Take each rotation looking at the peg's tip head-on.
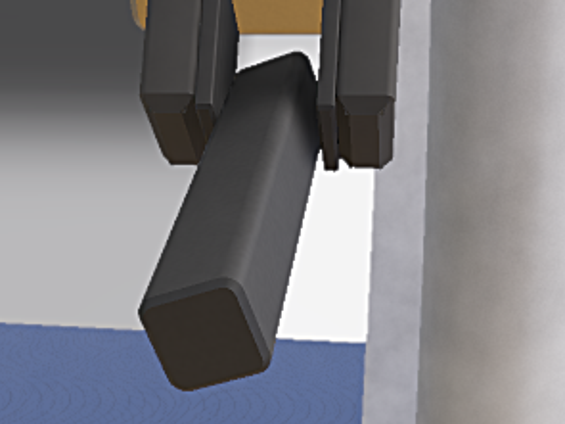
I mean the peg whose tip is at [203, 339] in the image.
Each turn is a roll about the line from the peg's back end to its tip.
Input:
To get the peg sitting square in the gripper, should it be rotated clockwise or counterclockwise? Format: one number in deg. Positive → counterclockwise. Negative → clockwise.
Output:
-19.4
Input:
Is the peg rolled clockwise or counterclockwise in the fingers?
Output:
counterclockwise
